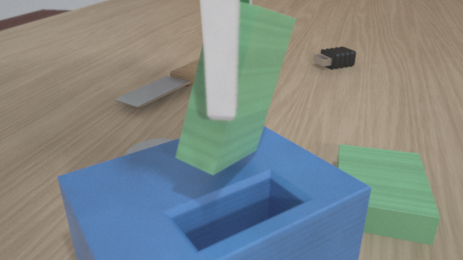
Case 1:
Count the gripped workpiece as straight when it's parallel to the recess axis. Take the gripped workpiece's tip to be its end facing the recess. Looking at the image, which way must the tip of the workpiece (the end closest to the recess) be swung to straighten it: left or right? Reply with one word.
right

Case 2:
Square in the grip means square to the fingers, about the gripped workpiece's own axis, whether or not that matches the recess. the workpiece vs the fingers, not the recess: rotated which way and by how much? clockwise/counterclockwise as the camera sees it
clockwise, 21°

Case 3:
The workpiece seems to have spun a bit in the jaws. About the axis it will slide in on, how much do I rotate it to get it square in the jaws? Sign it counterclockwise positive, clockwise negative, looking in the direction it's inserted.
21°

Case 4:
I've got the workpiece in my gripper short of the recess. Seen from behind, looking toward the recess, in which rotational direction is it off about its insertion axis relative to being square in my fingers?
Clockwise

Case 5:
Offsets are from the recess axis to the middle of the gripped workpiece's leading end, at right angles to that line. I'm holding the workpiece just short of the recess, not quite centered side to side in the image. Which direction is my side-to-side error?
Leftward.

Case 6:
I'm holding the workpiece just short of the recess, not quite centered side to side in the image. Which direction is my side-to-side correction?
Rightward.

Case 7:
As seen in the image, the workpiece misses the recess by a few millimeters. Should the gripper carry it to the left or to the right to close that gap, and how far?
To the right, 6.3 mm

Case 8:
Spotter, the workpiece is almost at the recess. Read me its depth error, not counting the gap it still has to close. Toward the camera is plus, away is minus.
-16.7 mm

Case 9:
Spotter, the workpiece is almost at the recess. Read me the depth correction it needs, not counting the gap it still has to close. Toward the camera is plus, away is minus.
+16.7 mm

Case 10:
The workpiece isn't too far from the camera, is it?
Yes, it is.

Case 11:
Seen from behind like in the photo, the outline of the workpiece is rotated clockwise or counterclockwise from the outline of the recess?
counterclockwise

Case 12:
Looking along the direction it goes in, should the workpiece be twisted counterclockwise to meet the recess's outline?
No.

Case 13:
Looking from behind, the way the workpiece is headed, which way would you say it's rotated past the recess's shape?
Counterclockwise.

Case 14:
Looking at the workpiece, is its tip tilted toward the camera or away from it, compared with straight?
toward

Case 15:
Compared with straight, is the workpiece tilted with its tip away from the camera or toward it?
It's tilted with its tip toward the camera.

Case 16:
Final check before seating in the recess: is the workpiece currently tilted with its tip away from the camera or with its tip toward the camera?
It is tilted with its tip 11° toward the camera.
